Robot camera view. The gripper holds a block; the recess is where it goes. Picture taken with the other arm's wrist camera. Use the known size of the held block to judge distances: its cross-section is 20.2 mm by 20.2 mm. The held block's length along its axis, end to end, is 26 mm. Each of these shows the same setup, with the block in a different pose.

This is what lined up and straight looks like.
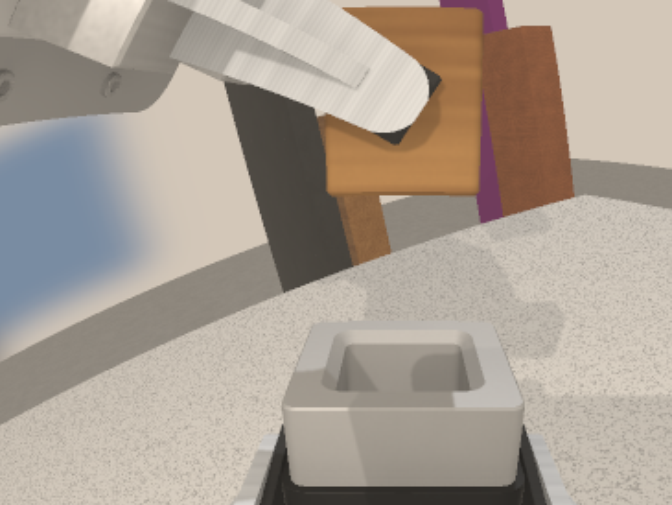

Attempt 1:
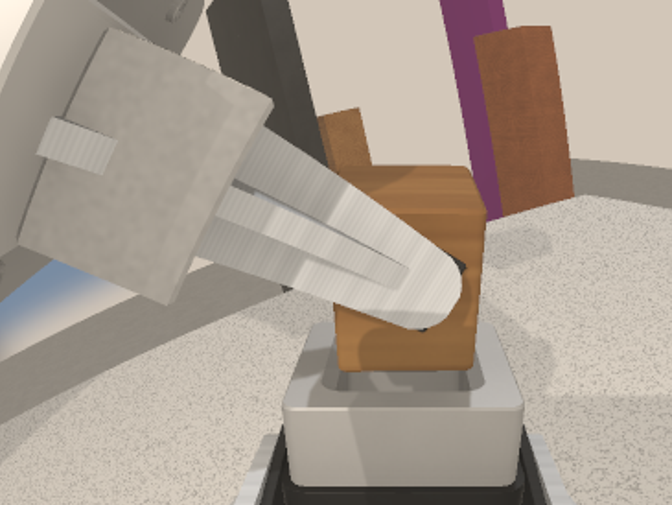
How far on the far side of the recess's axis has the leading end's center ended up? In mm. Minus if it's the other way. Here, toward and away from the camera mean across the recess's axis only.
0.0
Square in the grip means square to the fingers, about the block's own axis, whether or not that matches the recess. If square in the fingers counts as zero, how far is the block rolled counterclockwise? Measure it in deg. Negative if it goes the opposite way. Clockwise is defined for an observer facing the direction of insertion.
-13
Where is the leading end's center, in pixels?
x=404, y=335
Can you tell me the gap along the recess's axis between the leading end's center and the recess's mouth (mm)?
3.8 mm

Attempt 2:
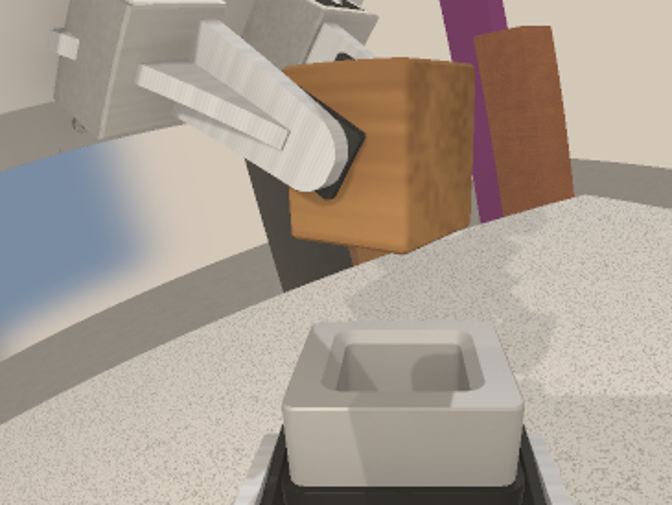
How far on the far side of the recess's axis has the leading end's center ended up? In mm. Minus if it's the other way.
0.1
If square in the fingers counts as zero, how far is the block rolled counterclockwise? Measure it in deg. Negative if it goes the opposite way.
0
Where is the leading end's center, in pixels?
x=383, y=230
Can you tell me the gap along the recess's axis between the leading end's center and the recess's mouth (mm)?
21.1 mm

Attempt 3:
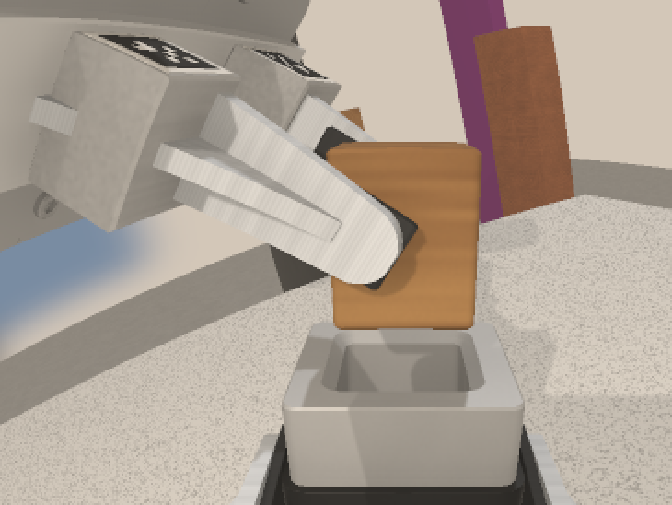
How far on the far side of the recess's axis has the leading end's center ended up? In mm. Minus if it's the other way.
-0.2
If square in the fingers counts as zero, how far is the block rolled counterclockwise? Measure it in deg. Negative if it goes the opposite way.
13
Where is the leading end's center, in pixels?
x=403, y=307
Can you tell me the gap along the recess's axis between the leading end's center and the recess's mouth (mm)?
8.7 mm

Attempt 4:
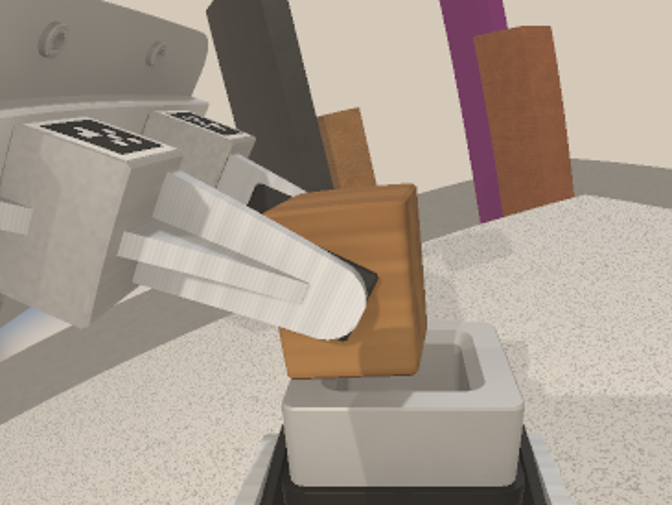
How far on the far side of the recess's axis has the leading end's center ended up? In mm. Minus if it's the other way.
-0.1
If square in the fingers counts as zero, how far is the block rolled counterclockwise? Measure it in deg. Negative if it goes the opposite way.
-7
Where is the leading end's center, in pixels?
x=362, y=351
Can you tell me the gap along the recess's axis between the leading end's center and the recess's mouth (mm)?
1.1 mm

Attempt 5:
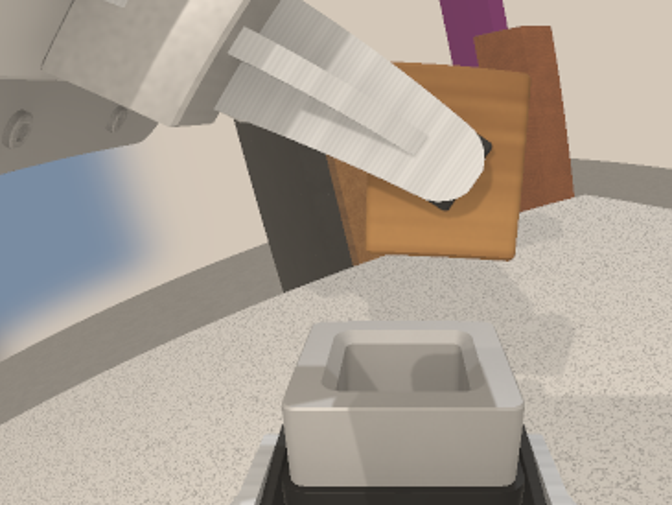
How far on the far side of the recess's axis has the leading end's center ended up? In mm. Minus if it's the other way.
-1.9
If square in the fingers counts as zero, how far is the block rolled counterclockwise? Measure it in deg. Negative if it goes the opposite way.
-3
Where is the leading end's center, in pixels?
x=434, y=243
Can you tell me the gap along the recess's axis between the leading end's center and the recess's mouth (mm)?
19.5 mm

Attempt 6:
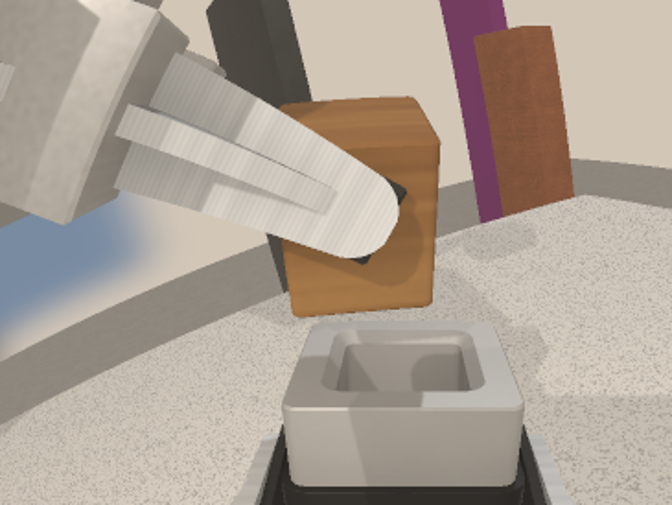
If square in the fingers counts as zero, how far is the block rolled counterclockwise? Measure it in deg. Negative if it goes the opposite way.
-4
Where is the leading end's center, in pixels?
x=357, y=275
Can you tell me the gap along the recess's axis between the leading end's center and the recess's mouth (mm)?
14.0 mm

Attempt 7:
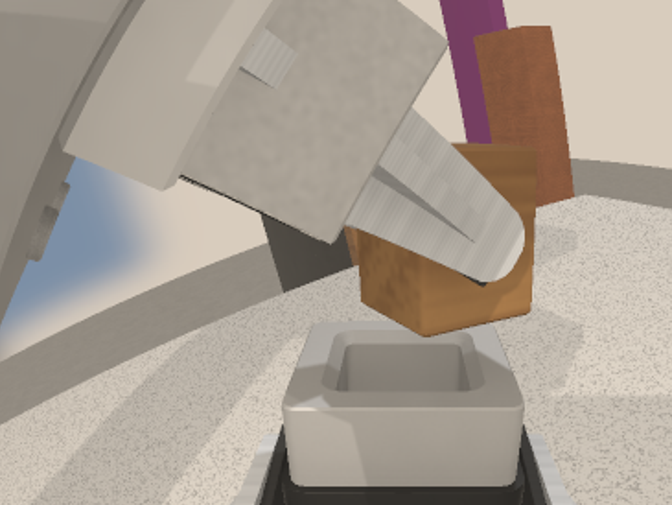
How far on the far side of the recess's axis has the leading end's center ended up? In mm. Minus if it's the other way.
-0.1
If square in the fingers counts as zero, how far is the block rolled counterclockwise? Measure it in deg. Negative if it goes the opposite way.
0
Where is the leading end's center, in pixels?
x=444, y=307
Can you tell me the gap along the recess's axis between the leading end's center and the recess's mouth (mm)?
8.7 mm
